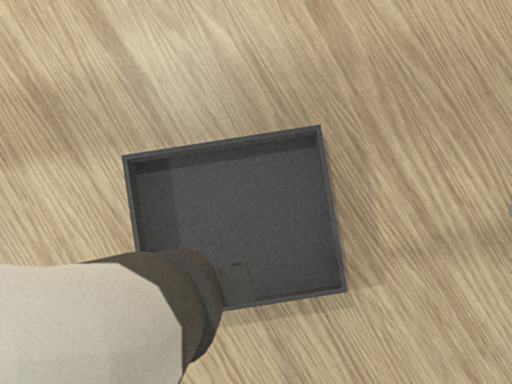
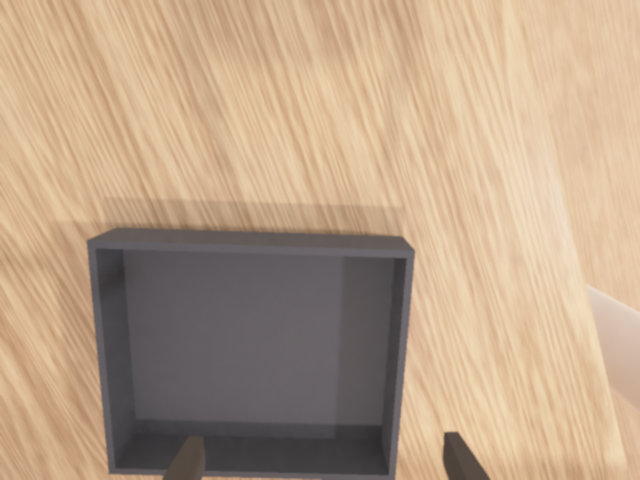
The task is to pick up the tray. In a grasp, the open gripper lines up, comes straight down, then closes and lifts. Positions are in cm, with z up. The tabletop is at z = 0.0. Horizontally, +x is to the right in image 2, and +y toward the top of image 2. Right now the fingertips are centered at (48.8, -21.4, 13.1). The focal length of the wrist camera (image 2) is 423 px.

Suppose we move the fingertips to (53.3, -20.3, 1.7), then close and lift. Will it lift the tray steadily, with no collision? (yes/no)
yes
